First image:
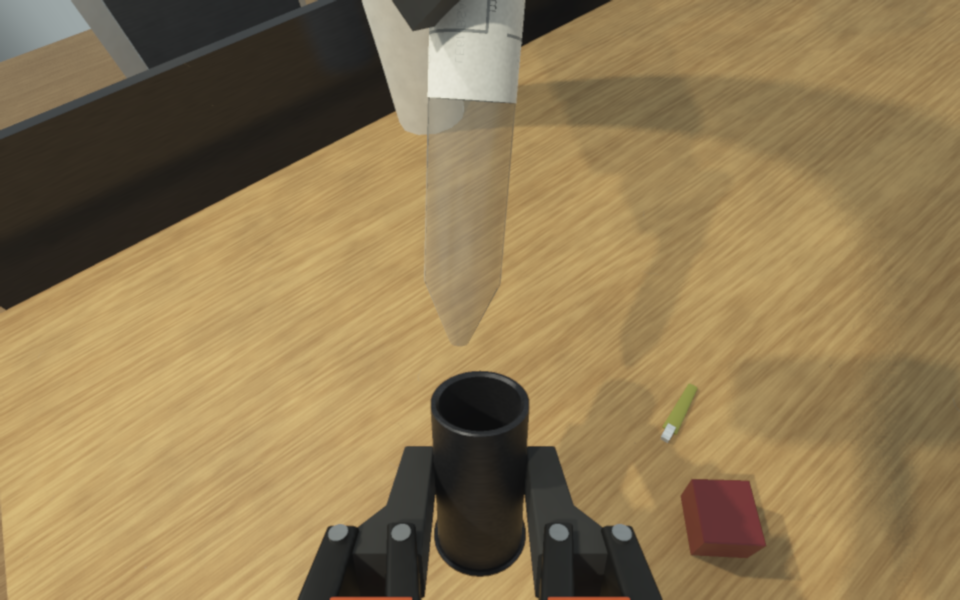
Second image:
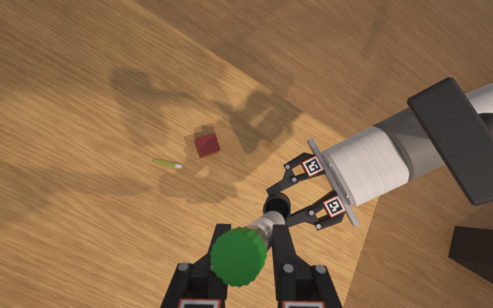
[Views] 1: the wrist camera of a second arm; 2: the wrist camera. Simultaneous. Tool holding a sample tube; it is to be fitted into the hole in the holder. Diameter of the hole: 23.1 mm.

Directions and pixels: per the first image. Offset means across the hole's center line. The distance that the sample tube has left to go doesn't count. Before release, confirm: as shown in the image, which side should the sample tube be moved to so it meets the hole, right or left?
Right
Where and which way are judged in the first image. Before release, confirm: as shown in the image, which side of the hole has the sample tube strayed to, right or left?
Left
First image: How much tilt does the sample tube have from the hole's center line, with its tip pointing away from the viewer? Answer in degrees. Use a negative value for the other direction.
-6.4
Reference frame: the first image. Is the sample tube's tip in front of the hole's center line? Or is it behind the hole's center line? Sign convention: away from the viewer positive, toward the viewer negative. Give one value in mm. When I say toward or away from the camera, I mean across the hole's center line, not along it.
3
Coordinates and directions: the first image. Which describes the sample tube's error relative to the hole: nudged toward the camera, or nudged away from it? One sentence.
It's nudged away from the camera.
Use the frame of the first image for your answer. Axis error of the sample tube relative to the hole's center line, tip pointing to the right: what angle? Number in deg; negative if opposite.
-3.8
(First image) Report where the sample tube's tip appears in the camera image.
[459, 342]
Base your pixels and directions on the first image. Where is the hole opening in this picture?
[480, 399]
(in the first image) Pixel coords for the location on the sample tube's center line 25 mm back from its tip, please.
[464, 251]
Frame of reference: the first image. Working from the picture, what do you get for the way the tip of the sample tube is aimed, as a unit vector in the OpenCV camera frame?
[-0.06, 0.93, 0.37]
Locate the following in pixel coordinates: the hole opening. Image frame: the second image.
[276, 210]
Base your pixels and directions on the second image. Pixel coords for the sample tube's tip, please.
[276, 219]
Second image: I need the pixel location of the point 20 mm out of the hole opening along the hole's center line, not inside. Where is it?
[276, 213]
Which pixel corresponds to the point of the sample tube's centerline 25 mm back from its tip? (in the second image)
[271, 224]
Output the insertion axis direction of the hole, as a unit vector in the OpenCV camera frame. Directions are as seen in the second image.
[0.14, 0.10, 0.98]
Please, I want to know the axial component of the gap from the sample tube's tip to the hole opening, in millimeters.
17
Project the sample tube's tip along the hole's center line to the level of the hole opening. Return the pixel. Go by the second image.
[276, 216]
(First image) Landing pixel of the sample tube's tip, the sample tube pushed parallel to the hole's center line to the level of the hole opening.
[460, 393]
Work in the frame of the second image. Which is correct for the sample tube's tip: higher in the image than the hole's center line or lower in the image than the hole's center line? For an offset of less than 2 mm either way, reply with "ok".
lower
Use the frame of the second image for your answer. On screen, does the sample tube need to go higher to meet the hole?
Yes
